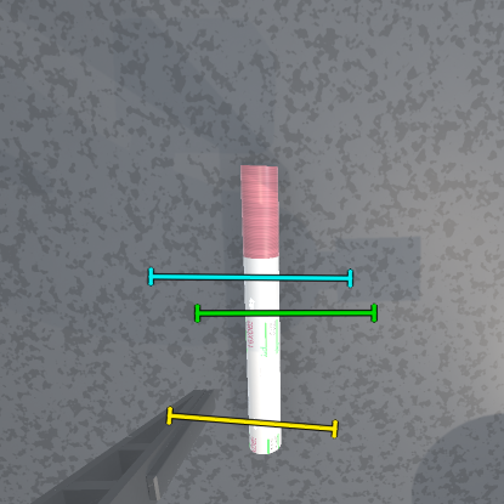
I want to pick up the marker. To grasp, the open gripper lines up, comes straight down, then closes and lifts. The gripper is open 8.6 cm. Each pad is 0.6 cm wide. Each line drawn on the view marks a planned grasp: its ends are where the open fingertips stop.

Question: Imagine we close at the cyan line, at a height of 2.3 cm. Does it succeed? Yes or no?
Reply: No
